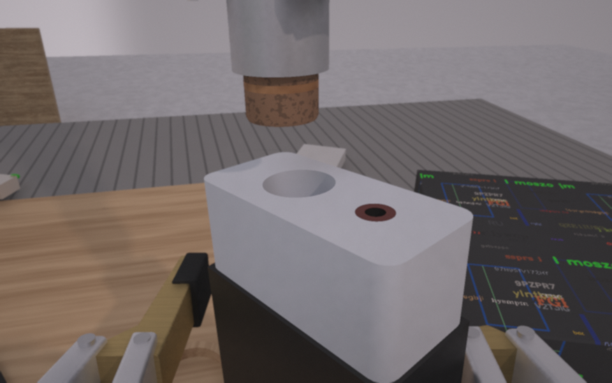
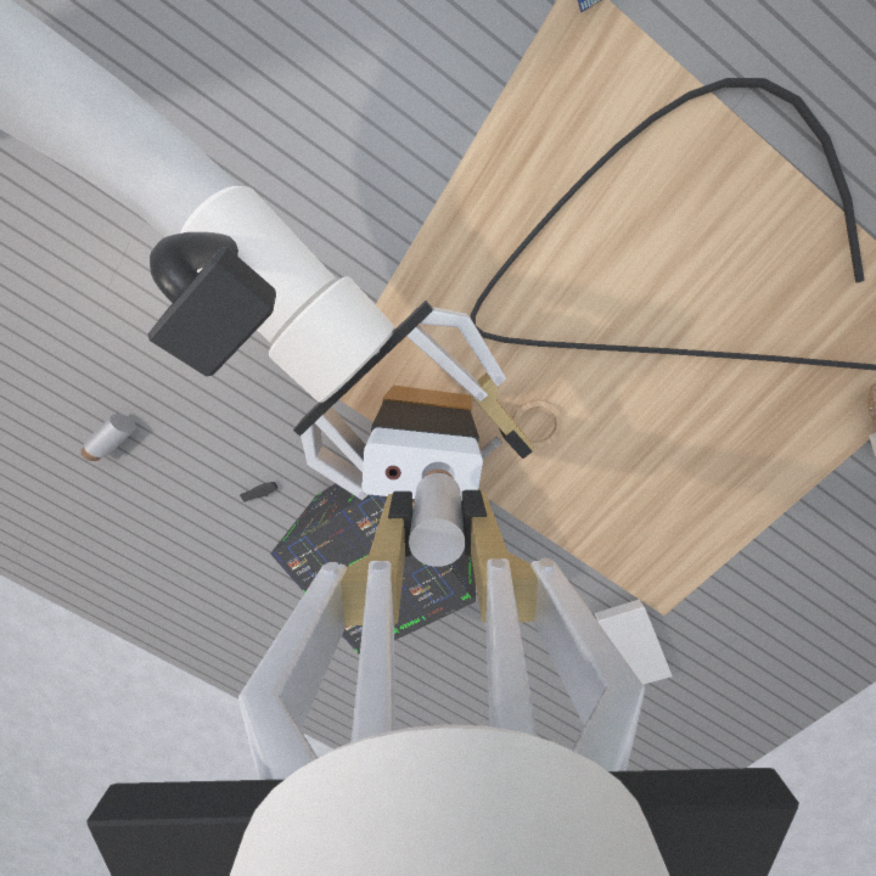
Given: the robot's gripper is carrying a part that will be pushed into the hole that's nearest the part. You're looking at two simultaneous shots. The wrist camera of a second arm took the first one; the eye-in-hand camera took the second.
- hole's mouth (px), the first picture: (299, 182)
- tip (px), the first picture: (282, 117)
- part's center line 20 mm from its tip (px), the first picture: (279, 26)
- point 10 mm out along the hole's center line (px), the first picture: (297, 145)
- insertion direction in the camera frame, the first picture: [0.03, 0.92, 0.40]
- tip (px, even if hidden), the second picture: (438, 483)
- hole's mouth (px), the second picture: (438, 477)
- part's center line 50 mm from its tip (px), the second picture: (437, 539)
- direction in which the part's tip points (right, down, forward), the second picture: [0.01, -0.33, 0.94]
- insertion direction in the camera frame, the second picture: [-0.01, -0.33, 0.94]
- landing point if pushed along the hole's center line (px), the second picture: (437, 469)
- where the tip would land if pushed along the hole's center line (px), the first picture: (286, 188)
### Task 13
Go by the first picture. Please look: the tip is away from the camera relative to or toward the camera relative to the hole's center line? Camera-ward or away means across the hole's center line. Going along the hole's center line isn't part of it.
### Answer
toward
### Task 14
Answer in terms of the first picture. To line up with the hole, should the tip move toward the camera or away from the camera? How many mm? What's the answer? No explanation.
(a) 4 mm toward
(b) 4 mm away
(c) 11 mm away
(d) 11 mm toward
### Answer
b
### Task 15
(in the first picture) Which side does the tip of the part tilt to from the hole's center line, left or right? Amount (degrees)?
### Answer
left, 1°
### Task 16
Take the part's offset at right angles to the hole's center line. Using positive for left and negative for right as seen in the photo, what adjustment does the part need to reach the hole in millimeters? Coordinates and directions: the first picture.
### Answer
-3 mm
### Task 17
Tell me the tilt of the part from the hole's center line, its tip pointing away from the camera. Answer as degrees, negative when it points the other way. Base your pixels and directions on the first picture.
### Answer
1
